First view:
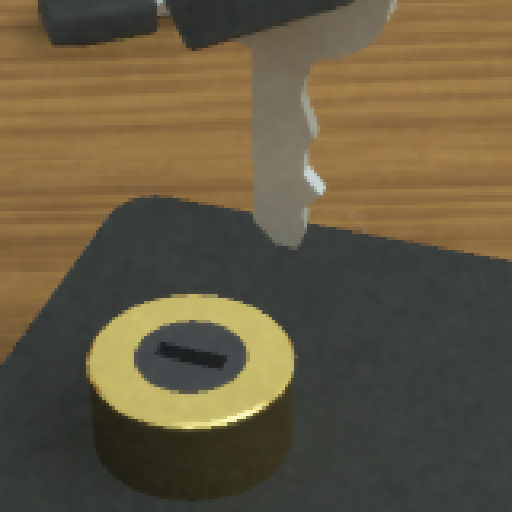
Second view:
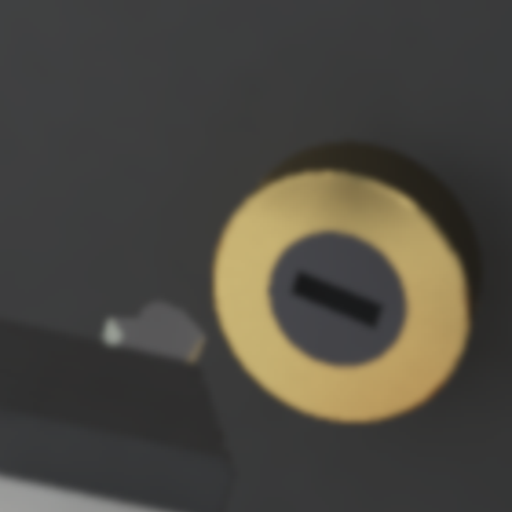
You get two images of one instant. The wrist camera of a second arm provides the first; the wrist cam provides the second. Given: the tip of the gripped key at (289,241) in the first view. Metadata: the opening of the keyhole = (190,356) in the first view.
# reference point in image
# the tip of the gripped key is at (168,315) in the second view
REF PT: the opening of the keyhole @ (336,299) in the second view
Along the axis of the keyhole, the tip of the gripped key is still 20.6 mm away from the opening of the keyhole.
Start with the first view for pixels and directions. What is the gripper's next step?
Shift the gripped key 12.0 mm left and 4.6 mm away from the camera. Then slide it straight in.
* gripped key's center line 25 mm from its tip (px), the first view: (292,46)
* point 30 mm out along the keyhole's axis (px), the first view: (183,152)
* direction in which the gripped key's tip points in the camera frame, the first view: [0.04, 0.75, 0.66]
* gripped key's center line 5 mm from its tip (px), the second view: (153,333)
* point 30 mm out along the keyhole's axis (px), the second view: (274,413)
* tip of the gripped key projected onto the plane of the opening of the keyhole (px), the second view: (220,248)
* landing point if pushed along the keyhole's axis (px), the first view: (287,378)
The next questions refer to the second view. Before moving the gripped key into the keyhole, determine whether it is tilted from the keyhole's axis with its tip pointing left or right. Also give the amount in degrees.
0°
